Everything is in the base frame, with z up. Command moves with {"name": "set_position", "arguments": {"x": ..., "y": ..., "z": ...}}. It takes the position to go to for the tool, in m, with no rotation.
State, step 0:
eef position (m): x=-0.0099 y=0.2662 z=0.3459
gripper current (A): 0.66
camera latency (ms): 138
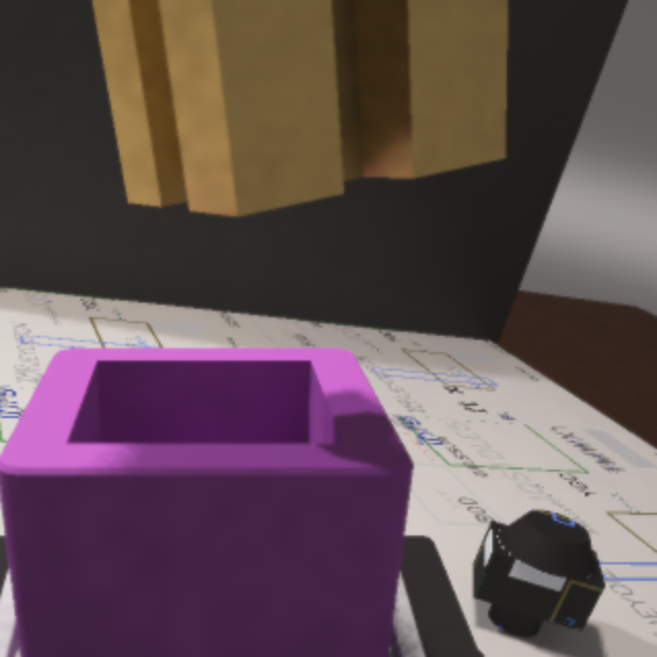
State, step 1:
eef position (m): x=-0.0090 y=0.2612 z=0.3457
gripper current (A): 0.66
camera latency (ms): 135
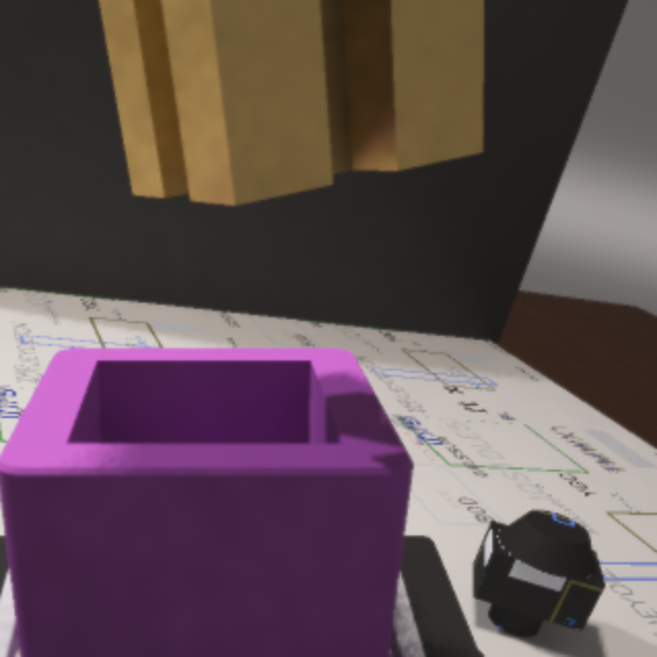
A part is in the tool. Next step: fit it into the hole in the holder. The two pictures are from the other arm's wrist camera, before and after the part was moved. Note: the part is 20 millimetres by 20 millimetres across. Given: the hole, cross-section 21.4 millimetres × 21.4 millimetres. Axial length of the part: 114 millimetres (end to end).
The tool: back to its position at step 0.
{"name": "set_position", "arguments": {"x": -0.0099, "y": 0.2662, "z": 0.3459}}

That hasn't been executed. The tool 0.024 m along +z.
{"name": "set_position", "arguments": {"x": -0.0090, "y": 0.2612, "z": 0.3697}}
